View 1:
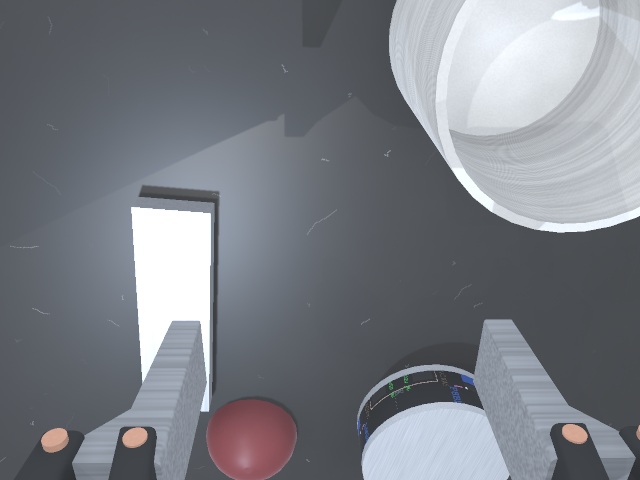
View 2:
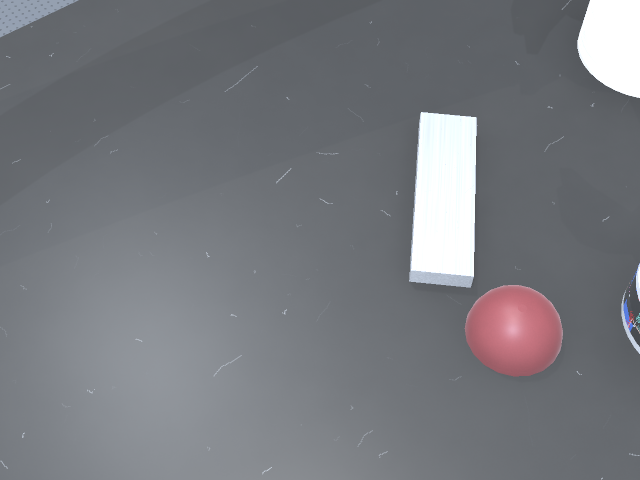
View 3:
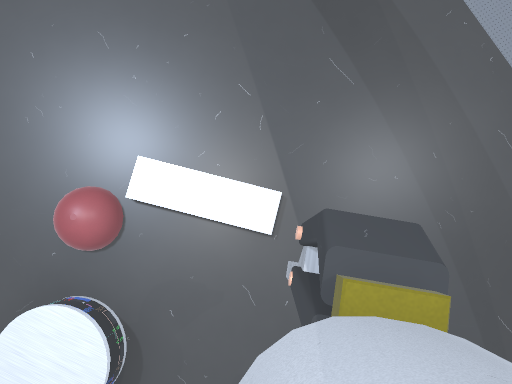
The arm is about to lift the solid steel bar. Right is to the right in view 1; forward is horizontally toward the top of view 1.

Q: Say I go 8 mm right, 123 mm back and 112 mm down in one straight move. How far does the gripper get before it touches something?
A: About 146 mm
